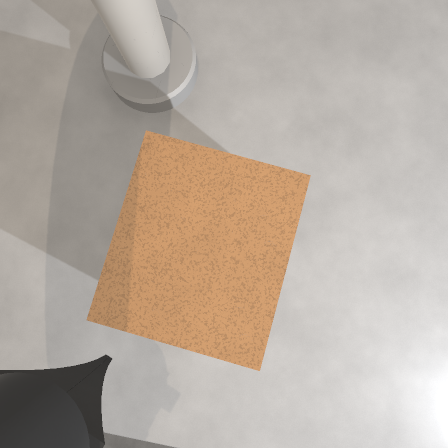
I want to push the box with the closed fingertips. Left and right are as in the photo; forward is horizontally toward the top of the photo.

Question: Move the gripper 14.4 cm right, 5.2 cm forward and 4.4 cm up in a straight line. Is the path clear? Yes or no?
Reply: No
